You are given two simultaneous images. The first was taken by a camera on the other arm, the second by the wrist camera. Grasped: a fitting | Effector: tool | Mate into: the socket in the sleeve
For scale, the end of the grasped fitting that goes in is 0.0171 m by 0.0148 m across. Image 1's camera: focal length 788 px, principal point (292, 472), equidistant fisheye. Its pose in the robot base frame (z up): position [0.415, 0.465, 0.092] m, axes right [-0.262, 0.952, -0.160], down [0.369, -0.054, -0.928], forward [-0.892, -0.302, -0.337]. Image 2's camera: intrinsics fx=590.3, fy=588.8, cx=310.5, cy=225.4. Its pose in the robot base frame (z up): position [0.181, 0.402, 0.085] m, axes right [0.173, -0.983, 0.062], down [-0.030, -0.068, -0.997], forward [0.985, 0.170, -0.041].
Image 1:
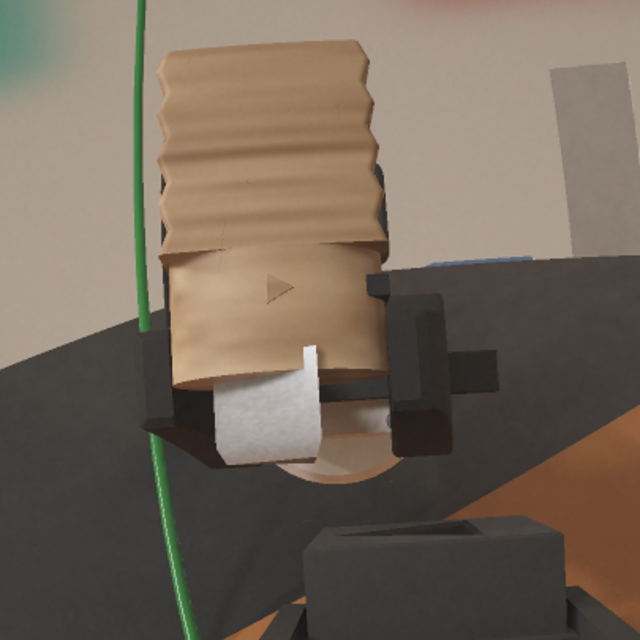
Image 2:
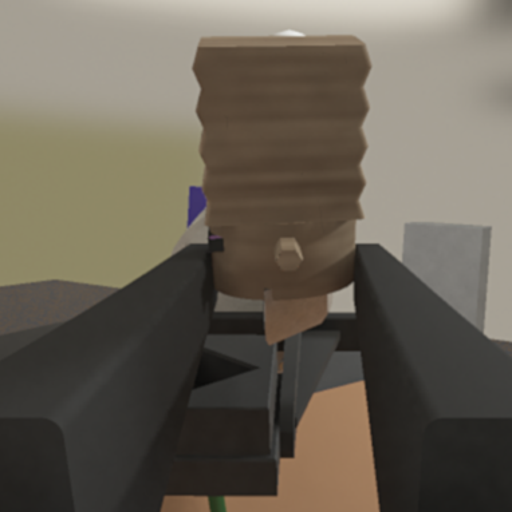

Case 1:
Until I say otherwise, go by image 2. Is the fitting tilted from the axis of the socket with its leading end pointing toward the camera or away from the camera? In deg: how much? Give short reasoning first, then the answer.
Leading end at (285, 325)
50 mm back along its center line: (281, 114)
If it were straight, that would be at (282, 111)
The difference has a component of 3.1 px toward the camera
At about 1.06 px/mm, that's 3.1 / 1.06 = 2.9 mm
Its rear end leans asin(2.9 / 50) = 3° that way, so its leading end points away from the camera
Answer: away, 3°
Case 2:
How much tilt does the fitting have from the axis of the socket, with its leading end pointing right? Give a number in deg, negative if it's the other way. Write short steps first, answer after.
Leading end at (285, 325)
50 mm back along its center line: (281, 114)
If it were straight, that would be at (282, 111)
The difference has a component of 2.2 px left
At about 5.01 px/mm, that's 2.2 / 5.01 = 0.4 mm
Its rear end leans asin(0.4 / 50) = 0° that way
Answer: 0
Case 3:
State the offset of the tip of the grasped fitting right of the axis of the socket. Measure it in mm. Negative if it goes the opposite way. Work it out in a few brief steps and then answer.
Leading end at (285, 325), socket at (204, 367)
Gap along the axis ≈ 11.0 mm
Pushed straight in, it lands at (286, 364)
Its miss has a component of 82.1 px right
Scale that way ≈ 4.22 px/mm
Offset = 82.1 / 4.22 = 19.5 mm
Answer: 19.5
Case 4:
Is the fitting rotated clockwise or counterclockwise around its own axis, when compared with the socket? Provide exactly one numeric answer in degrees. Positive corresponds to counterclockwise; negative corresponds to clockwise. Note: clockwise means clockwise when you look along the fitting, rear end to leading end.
7
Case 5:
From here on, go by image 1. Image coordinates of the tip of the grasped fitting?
(286, 461)
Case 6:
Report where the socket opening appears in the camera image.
(428, 529)
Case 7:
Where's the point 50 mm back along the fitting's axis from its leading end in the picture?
(267, 140)
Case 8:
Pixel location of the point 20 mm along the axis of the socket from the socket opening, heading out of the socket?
(418, 389)
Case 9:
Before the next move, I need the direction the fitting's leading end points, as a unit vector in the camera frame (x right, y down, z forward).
[0.06, 1.00, -0.05]
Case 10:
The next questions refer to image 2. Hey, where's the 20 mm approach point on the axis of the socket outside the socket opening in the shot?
(198, 293)
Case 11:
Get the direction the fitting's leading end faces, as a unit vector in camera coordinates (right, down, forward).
[0.00, 0.90, 0.43]
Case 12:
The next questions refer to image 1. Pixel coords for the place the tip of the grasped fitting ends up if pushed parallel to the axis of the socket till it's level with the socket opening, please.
(291, 538)
